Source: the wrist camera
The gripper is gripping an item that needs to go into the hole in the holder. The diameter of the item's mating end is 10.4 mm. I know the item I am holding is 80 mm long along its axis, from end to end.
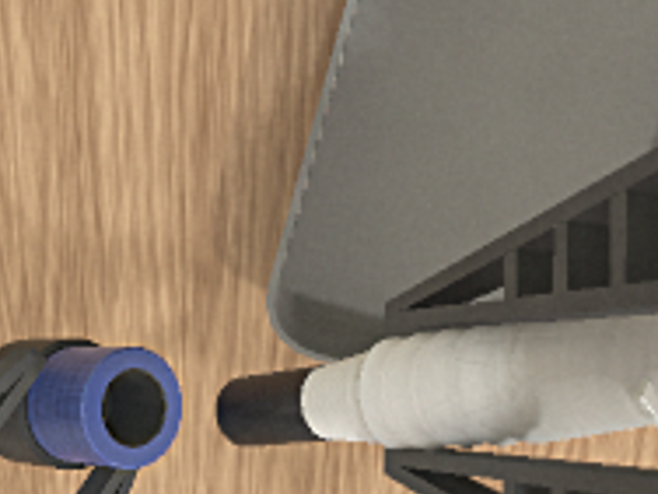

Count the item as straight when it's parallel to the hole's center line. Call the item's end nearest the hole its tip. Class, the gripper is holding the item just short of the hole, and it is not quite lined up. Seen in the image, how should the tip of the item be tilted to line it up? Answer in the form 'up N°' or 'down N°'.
up 6°

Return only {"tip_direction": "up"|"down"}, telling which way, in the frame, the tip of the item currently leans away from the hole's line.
{"tip_direction": "down"}

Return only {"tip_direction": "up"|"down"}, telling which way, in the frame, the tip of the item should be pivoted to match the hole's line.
{"tip_direction": "up"}

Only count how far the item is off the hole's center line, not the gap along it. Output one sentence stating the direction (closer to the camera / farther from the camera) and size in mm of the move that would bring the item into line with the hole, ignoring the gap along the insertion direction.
Move it 7 mm closer to the camera.
